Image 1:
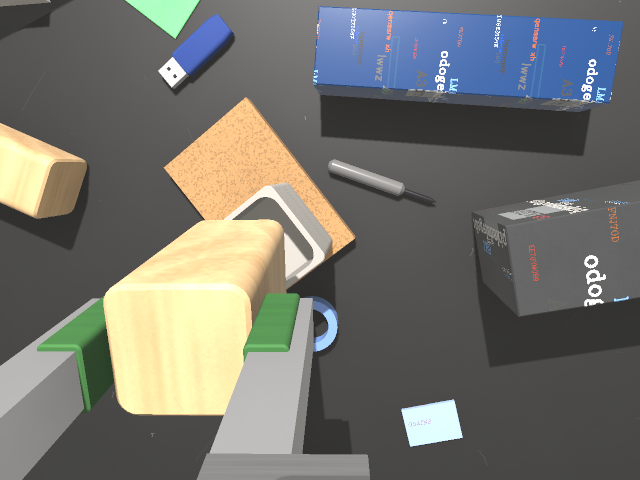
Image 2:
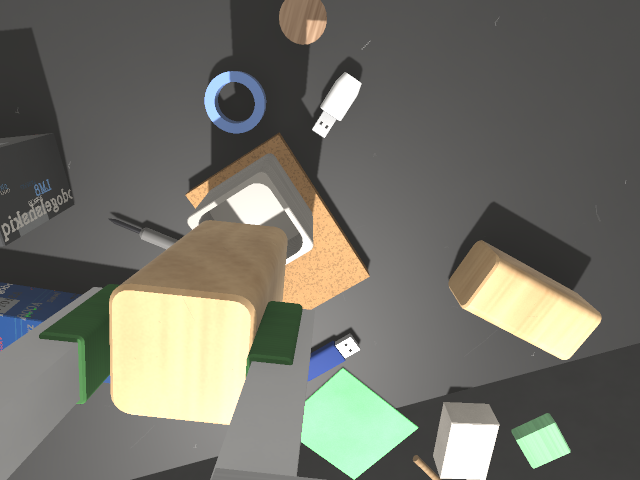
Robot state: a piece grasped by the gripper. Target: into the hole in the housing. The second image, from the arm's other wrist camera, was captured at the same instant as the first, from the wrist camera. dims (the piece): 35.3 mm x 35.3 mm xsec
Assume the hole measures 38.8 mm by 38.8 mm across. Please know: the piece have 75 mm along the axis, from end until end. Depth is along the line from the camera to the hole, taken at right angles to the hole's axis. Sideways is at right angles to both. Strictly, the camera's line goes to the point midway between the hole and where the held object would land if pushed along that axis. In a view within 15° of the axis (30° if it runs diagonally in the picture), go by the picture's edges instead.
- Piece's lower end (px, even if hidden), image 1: (240, 263)
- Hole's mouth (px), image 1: (262, 248)
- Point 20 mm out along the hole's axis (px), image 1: (251, 256)
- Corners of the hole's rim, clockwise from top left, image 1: (205, 241), (268, 190), (319, 257), (256, 305)
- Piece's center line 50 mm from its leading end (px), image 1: (206, 313)
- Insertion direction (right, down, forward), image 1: [0.10, -0.15, 0.98]
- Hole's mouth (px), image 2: (251, 233)
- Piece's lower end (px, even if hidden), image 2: (240, 266)
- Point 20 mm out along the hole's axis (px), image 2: (245, 249)
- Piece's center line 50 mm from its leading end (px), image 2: (207, 318)
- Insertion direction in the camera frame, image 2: [-0.02, -0.35, 0.94]
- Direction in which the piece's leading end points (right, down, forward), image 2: [0.03, -0.25, 0.97]
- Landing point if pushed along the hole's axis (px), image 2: (251, 234)
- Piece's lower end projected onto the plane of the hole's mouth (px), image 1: (261, 247)
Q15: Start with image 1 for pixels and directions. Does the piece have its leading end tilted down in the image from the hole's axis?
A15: No
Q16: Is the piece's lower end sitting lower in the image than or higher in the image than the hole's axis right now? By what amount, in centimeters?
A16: Higher, 0.05 cm
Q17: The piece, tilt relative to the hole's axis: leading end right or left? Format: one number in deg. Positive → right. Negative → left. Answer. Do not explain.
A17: -4
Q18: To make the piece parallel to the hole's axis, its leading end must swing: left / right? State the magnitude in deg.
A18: Right, 4 degrees
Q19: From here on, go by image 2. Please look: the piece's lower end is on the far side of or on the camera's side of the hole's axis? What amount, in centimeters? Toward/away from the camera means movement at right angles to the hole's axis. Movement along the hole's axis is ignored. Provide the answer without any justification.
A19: Far side, 0.04 cm
